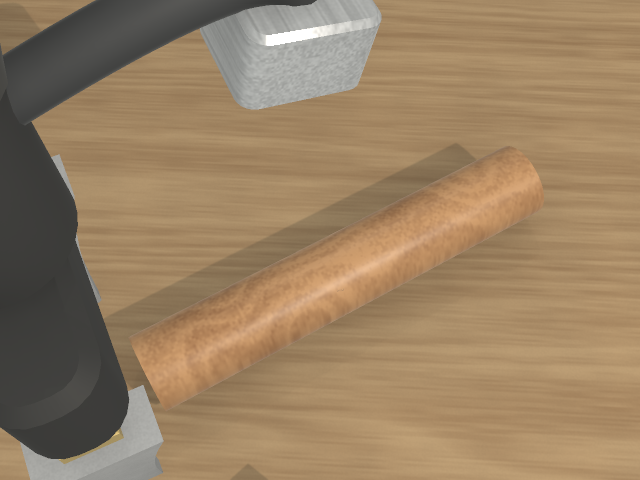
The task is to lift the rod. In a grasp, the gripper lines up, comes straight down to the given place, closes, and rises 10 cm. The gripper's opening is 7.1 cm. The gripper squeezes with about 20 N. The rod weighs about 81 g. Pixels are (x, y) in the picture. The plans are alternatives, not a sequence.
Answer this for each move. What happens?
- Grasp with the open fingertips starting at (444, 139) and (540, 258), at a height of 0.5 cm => It's held firmly, and lifts cleanly.
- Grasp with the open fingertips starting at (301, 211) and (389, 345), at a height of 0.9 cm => It's held firmly, and lifts cleanly.
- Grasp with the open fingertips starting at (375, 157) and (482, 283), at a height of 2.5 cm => It slips out of the fingers as they lift.
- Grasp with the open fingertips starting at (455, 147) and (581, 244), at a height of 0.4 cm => It's held firmly, and lifts cleanly.
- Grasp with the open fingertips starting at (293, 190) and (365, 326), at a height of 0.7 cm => It's held firmly, and lifts cleanly.
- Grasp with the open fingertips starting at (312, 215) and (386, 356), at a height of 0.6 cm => It's held firmly, and lifts cleanly.
